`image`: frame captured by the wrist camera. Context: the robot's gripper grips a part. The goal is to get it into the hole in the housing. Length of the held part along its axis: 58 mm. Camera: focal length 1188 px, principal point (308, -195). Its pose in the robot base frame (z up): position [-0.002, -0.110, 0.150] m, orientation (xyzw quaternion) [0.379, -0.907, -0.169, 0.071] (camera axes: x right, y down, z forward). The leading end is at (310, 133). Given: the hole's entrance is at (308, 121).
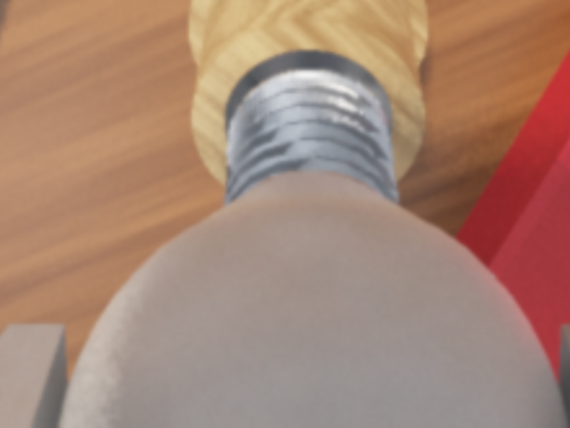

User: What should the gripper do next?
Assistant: It's lined up and straight, so slide it straight in.
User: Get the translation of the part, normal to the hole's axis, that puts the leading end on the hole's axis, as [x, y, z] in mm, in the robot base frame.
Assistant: [0.1, 0.1, 0.0]
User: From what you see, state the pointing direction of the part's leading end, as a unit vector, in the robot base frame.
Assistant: [0.00, 0.00, -1.00]
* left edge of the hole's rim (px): (223, 122)
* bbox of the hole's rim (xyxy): [224, 49, 392, 190]
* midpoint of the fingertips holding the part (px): (313, 406)
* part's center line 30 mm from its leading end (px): (312, 364)
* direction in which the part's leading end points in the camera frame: [0.00, -0.36, 0.93]
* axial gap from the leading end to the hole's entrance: 2 mm
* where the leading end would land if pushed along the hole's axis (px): (310, 122)
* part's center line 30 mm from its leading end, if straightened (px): (310, 364)
